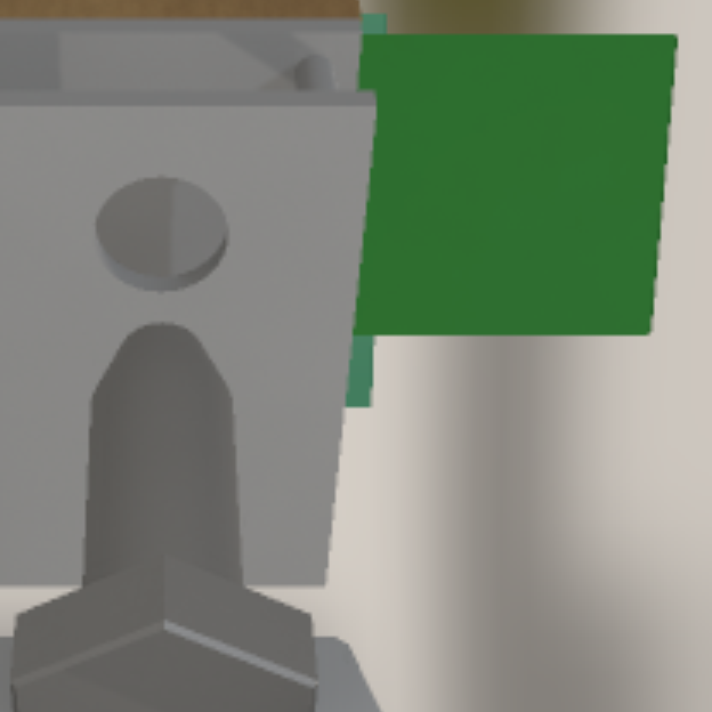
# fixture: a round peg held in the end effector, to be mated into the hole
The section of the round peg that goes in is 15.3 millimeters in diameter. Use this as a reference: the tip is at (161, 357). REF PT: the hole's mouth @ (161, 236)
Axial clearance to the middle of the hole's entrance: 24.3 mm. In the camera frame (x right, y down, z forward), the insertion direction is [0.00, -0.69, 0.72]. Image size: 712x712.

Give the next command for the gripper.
It's lined up and straight, so slide it straight in.
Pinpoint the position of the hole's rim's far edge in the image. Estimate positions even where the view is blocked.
(161, 291)
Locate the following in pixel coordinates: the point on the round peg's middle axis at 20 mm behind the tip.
(162, 477)
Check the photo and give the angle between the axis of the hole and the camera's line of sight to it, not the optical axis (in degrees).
33
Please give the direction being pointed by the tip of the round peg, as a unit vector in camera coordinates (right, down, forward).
[0.00, -0.69, 0.72]
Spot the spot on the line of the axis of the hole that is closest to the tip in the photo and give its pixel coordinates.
(161, 357)
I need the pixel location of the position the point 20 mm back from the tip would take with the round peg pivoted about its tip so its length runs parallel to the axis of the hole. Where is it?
(162, 477)
